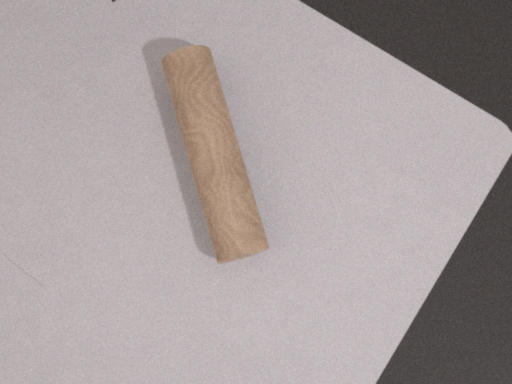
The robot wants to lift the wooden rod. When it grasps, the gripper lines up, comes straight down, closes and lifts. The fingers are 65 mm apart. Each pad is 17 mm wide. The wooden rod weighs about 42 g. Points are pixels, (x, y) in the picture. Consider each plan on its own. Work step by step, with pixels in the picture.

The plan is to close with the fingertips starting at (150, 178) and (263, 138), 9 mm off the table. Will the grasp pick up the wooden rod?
Way in: clear.
The fingers overlap it by 19 mm from their tips.
Width at the pads: 28 mm
Once gripped, the pads press on it head-on.
Weight: about 42 g
Center of mass: (214, 153), 0 mm horizontally from the middle of where it's gripped
The pads can hold that.
Answer: Yes.

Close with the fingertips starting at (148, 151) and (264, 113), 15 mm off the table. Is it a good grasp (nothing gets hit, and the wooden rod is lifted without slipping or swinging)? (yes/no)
Way in: clear.
The fingers overlap it by 13 mm from their tips.
Width at the pads: 28 mm
Once gripped, the pads press on it about 5° from head-on.
Weight: about 42 g
Center of mass: (214, 153), 12 mm horizontally from the middle of where it's gripped
The pads can hold that.
Answer: yes

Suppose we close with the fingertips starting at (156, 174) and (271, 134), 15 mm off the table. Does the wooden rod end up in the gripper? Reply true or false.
Way in: clear.
The fingers overlap it by 13 mm from their tips.
Width at the pads: 28 mm
Once gripped, the pads press on it about 5° from head-on.
Weight: about 42 g
Center of mass: (214, 153), 1 mm horizontally from the middle of where it's gripped
The pads can hold that.
Answer: true

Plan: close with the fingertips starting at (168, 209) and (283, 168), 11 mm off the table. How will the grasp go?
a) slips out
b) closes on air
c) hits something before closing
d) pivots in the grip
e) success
Way in: clear.
The fingers overlap it by 17 mm from their tips.
Width at the pads: 28 mm
Once gripped, the pads press on it head-on.
Weight: about 42 g
Center of mass: (214, 153), 20 mm horizontally from the middle of where it's gripped
The pads can hold that.
Answer: e

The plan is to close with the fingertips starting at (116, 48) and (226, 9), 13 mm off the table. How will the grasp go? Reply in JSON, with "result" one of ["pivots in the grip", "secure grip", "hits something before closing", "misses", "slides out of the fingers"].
Way in: clear.
Between the pads: nothing. They close 9 mm to the side of it.
Answer: {"result": "misses"}
